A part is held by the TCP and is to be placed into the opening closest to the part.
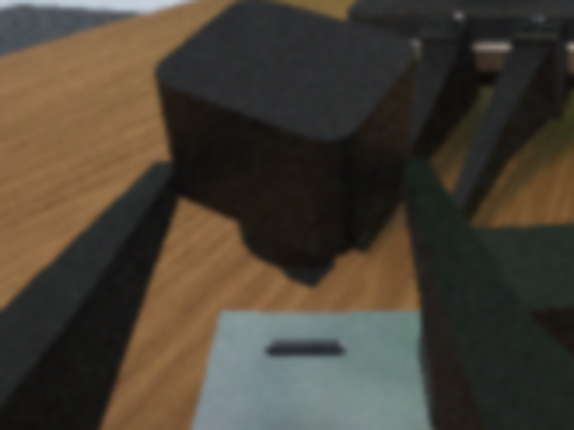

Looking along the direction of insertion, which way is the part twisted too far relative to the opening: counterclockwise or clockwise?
clockwise
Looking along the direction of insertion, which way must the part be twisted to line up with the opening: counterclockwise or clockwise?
counterclockwise
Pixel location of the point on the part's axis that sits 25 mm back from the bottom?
(294, 190)
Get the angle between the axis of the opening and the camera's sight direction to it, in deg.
56
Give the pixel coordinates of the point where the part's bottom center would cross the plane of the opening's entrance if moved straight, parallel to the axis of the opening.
(303, 363)
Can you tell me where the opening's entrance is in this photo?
(305, 348)
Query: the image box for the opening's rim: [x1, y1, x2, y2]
[266, 341, 344, 355]
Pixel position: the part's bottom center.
(300, 280)
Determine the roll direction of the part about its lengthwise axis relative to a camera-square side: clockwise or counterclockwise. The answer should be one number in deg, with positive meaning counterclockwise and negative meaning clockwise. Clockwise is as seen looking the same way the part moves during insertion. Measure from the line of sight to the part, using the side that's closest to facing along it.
-34
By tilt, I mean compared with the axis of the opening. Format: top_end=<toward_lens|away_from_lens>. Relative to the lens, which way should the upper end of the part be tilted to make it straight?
top_end=away_from_lens
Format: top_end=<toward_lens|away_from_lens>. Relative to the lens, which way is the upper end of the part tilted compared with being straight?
top_end=toward_lens
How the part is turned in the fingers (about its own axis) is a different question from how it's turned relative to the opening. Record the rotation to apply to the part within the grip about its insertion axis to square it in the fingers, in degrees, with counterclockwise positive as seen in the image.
+29°
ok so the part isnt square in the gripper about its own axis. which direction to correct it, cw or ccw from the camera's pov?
ccw
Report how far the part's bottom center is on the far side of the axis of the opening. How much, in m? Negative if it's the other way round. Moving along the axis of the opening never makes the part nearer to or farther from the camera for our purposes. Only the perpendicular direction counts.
-0.006
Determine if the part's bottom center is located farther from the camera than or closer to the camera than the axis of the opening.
closer
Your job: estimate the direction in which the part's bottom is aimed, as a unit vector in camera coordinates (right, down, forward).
[0.01, 0.85, 0.53]
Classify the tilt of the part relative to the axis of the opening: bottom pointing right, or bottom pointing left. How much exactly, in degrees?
1° right
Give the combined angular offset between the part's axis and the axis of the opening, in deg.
22
